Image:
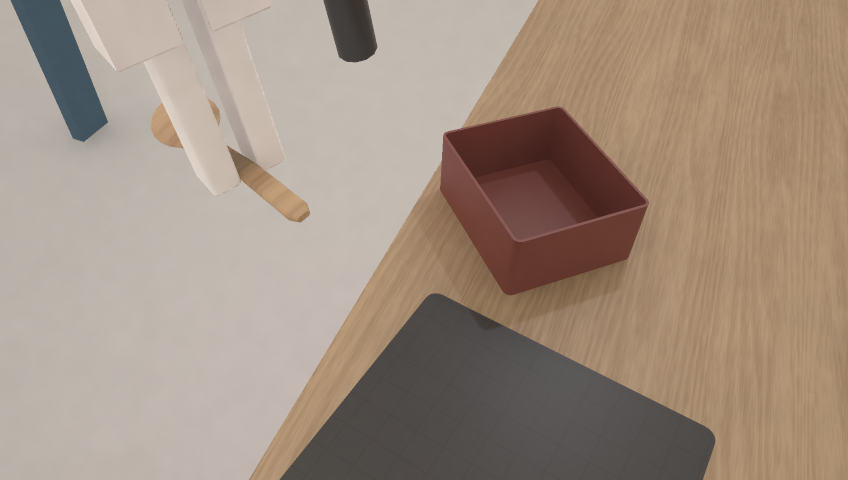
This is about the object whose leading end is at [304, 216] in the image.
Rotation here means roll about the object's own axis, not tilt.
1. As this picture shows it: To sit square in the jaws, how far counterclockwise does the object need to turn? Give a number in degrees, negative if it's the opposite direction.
-10
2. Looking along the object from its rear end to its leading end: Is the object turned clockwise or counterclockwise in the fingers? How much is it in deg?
Clockwise, 10°
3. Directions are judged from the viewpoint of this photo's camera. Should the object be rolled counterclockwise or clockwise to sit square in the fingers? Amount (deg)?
Clockwise, 10°
